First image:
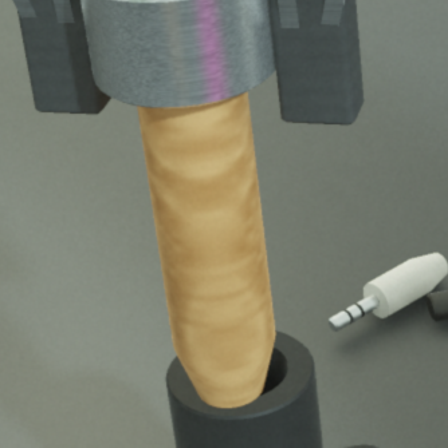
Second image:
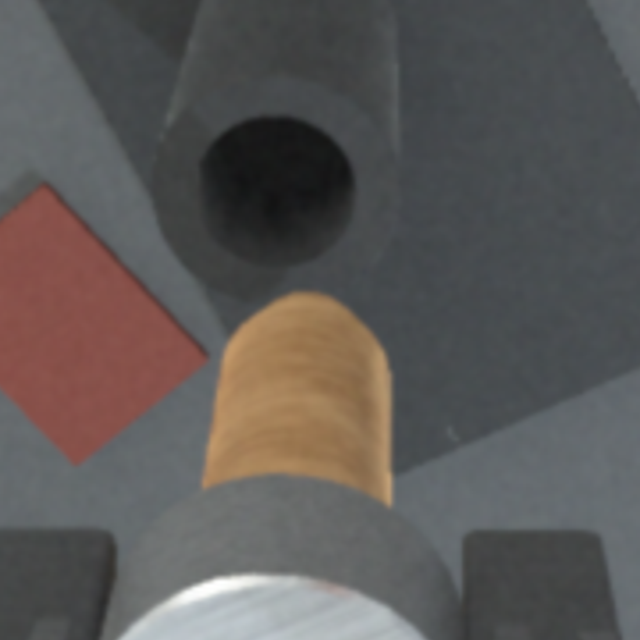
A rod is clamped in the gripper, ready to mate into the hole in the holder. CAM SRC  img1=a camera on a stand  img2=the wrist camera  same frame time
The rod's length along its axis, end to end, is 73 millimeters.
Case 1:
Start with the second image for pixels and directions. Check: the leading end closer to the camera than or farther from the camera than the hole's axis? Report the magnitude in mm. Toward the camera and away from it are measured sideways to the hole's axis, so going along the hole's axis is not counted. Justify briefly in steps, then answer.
The second image: leading end at x=307, y=341, hole at x=275, y=192
The first image: leading end at x=230, y=387, hole at x=239, y=369
Let g be the gap along the axis, d the offset away from the second image's camera, and s the offset to the right in the second image
s ≈ 4.6 mm
In the second image it looks 14.2 mm out along the axis: 0.33 g + 0.94 d - 0.03 s = 14.2
In the first image it looks -2.5 mm out along the axis: 0.8 g - 0.53 d - 0.27 s = -2.5
Solving: g = 6.9 mm, d = 12.8 mm
Answer: 12.8 mm farther
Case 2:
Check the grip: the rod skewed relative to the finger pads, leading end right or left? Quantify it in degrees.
0°
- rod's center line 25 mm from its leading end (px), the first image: x=213, y=253
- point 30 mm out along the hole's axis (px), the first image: x=220, y=217
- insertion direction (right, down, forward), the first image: [0.11, 0.89, 0.45]
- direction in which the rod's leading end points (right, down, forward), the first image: [0.11, 0.89, 0.45]
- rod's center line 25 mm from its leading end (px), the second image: x=299, y=450
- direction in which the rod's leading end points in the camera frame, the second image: [0.11, -0.29, 0.95]
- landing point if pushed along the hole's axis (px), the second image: x=309, y=315
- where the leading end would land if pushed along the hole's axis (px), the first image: x=235, y=421
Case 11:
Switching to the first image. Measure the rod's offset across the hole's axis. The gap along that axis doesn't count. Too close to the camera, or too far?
Too close.
